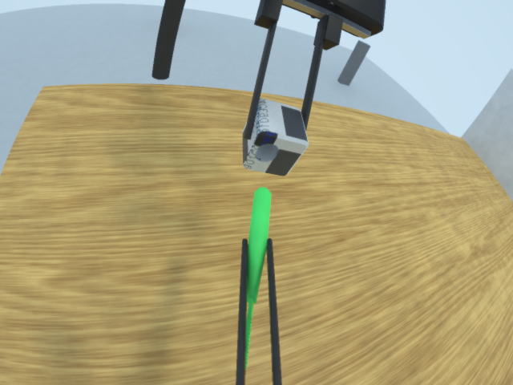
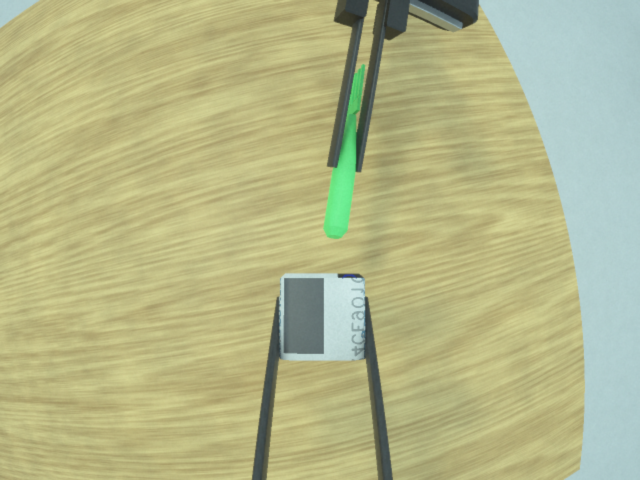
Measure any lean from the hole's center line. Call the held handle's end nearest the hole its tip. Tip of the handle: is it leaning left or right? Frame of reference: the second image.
Left.

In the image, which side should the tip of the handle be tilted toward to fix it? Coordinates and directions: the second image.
Right

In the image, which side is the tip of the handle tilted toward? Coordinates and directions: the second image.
Left

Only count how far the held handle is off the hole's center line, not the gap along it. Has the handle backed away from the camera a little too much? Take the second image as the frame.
Yes

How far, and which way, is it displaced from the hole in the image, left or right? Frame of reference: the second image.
1.8 mm left

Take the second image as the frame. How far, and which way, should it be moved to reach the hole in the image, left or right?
1.8 mm right

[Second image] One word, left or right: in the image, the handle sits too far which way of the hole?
left
